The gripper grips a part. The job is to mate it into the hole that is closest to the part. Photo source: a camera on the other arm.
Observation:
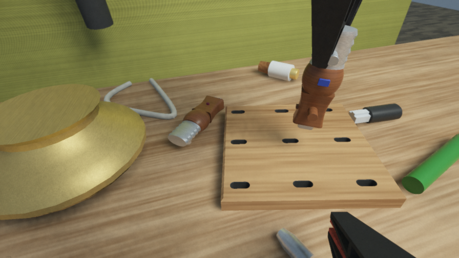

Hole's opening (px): (290, 140)
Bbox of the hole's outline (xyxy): [282, 138, 298, 143]
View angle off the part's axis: 50.4 deg
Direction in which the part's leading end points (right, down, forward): [-0.04, 0.73, 0.68]
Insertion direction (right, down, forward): [0.03, 0.79, 0.61]
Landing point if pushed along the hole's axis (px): (301, 147)
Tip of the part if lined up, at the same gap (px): (293, 121)

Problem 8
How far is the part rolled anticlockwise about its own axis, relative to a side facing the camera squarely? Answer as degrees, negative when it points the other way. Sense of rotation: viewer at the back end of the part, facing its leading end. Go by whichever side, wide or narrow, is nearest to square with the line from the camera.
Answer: 11.0

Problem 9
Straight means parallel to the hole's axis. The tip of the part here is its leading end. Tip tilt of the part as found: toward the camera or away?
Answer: As found, the tip is tilted 3.7° away from the camera.

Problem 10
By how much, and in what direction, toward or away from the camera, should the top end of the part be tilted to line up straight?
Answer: 3.7° away from the camera

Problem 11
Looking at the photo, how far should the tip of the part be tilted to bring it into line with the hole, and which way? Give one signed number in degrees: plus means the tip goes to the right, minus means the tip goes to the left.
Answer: 5.5°

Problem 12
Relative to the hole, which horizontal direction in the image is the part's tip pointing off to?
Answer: Left

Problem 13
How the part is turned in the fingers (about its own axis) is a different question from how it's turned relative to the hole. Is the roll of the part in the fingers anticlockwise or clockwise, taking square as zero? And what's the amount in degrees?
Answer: 20.1 deg anticlockwise

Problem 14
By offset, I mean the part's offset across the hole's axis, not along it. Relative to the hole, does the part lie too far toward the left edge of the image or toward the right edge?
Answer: It lies too far toward the right edge.

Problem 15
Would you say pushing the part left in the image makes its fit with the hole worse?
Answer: No

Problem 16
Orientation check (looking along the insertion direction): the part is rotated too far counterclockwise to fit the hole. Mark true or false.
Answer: False

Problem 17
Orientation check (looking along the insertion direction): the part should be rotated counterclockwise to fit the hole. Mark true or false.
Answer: True

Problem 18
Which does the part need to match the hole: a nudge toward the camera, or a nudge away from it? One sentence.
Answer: It needs a nudge away from the camera.
